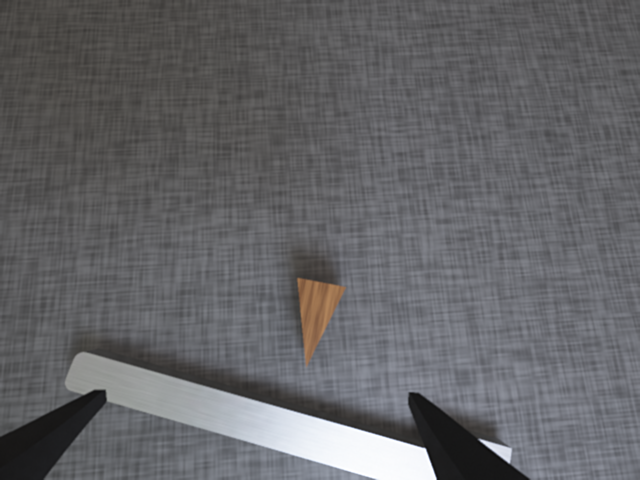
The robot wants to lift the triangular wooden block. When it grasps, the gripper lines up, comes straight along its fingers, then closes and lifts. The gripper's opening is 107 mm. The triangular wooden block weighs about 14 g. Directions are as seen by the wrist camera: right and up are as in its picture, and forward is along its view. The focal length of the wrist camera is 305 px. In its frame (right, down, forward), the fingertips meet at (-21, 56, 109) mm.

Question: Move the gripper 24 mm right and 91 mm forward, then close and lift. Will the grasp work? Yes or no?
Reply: Yes
